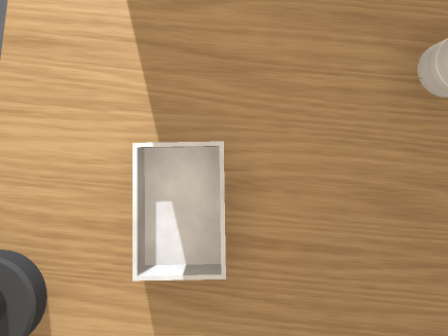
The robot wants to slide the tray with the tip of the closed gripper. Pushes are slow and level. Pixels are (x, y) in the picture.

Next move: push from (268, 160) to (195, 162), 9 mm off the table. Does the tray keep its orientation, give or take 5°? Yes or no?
No
